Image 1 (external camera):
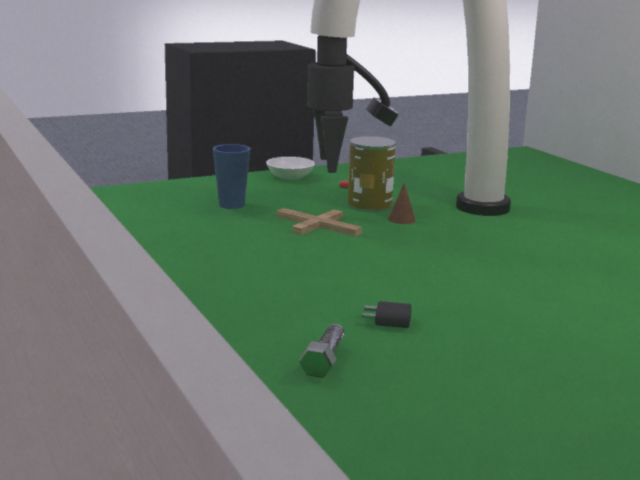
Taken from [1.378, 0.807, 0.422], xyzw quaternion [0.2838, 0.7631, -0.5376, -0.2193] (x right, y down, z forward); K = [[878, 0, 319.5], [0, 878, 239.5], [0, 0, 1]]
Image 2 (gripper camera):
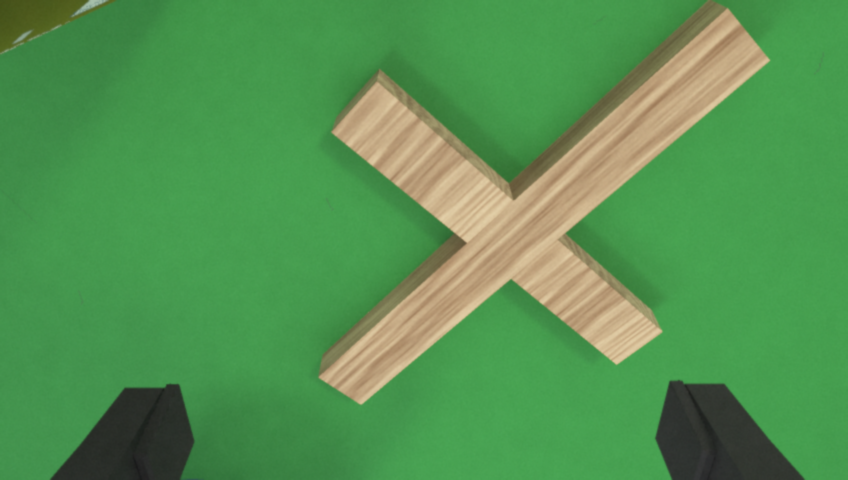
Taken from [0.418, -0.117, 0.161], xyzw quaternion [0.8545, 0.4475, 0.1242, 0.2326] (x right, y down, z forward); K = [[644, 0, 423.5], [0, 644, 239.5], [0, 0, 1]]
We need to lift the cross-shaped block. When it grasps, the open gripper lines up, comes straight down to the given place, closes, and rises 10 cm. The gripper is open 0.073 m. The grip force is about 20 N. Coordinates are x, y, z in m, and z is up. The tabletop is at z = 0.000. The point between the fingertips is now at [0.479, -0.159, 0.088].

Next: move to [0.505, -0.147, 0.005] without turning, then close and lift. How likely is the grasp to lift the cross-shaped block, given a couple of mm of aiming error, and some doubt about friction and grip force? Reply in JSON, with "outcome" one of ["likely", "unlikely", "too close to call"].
{"outcome": "likely"}

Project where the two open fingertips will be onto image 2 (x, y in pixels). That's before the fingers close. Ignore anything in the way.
[378, 231] and [640, 229]

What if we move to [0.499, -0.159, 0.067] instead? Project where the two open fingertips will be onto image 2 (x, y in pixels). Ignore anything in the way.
[298, 394] and [669, 391]
